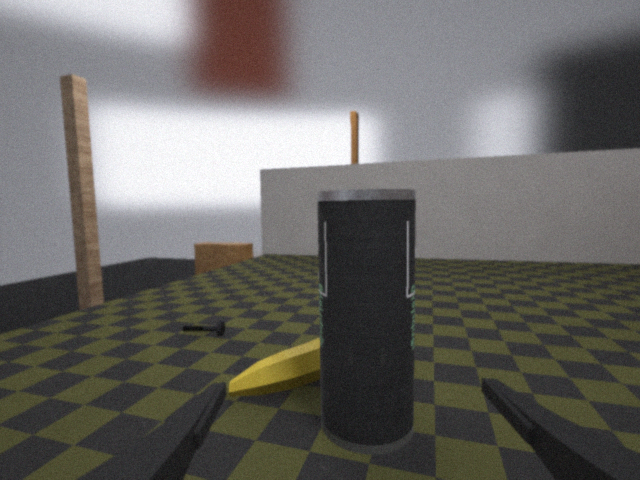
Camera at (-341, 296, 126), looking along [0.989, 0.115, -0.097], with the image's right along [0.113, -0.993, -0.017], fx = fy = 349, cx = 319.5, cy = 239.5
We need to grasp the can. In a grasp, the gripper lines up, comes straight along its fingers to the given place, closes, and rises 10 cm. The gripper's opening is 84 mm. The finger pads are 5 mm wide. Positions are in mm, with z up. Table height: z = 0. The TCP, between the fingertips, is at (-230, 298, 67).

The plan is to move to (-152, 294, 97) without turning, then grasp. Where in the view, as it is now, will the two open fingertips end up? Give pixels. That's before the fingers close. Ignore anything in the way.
(286, 261) and (441, 259)

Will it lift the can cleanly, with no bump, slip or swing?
Yes.
